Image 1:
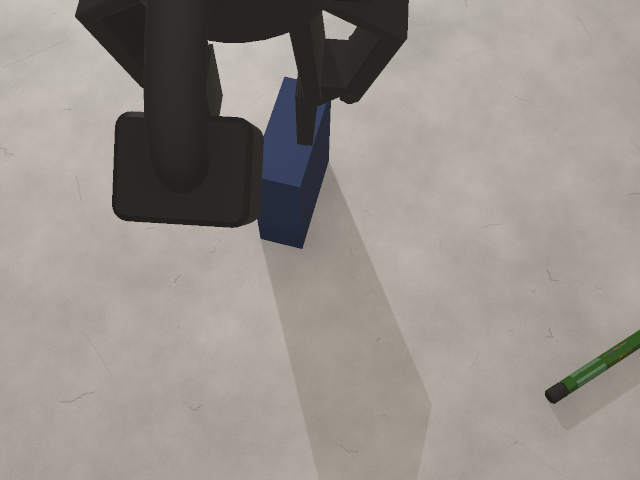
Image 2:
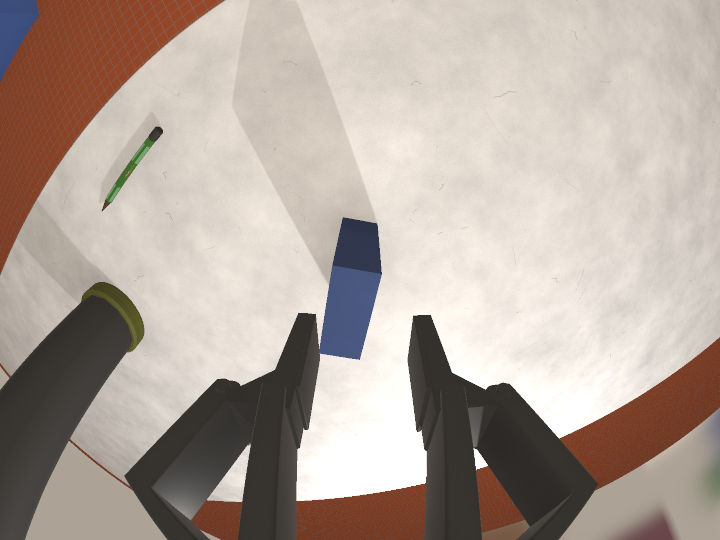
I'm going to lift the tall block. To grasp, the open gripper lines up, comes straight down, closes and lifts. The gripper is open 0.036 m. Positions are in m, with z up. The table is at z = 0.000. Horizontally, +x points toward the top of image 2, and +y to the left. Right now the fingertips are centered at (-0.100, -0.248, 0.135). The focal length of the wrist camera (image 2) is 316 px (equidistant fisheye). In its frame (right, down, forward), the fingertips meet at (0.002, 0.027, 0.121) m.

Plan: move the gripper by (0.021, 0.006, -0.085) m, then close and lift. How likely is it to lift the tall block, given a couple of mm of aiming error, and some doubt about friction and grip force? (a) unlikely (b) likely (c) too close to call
a

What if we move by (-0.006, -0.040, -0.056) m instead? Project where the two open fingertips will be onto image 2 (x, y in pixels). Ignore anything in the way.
(404, 280) and (466, 281)

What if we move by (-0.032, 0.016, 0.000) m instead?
(289, 387) and (367, 390)
